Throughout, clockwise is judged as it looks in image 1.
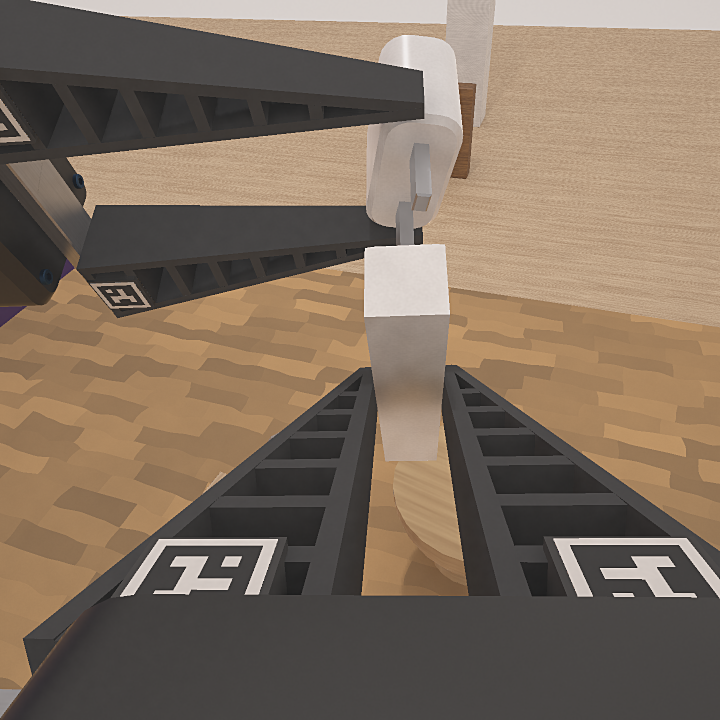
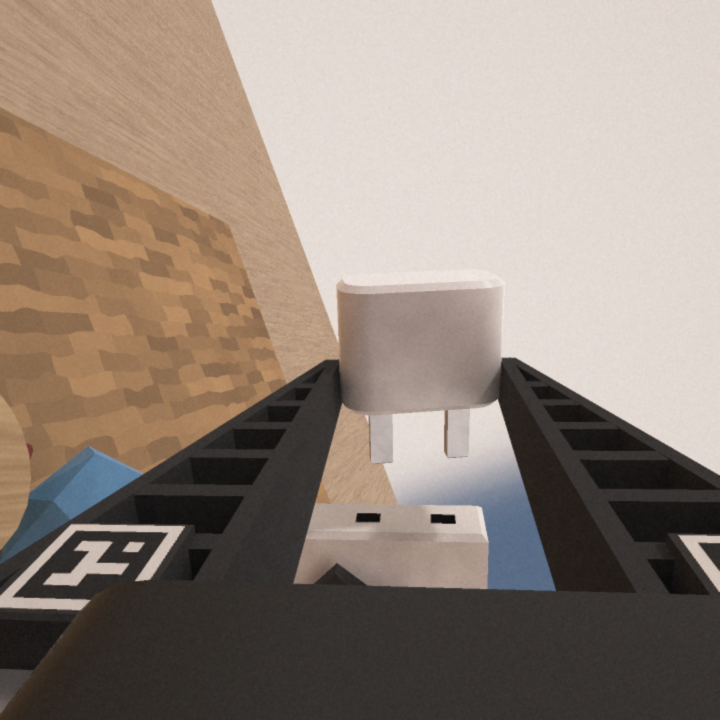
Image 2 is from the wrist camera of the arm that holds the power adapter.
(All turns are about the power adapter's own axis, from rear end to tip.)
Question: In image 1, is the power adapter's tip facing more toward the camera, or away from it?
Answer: toward

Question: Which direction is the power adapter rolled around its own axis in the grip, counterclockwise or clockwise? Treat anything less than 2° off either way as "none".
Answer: clockwise
